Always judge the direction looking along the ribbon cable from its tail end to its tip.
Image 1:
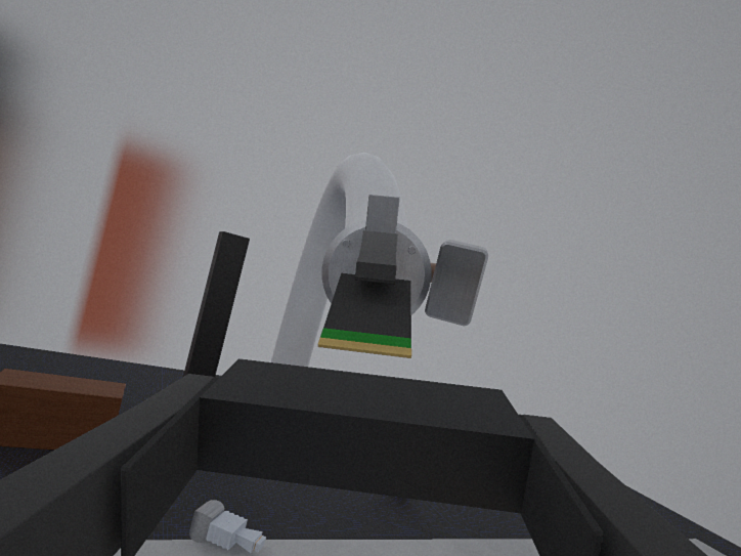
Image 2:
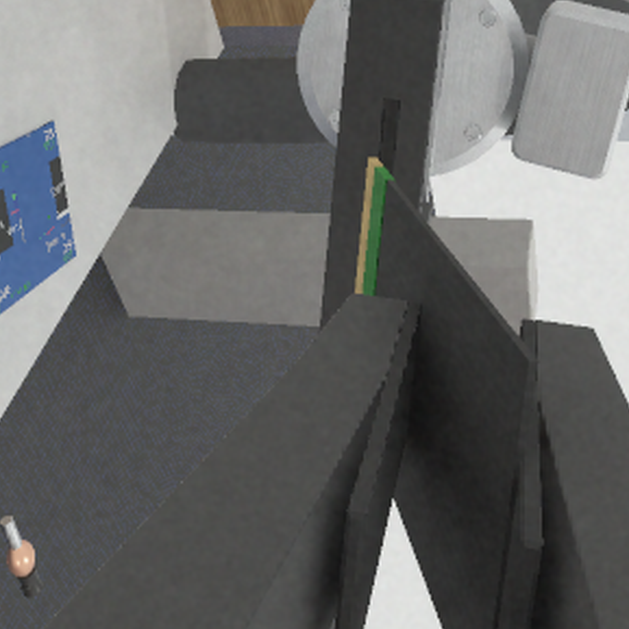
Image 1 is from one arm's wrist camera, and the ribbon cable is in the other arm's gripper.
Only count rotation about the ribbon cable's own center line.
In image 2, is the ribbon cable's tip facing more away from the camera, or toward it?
Away

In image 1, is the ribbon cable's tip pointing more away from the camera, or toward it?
Toward
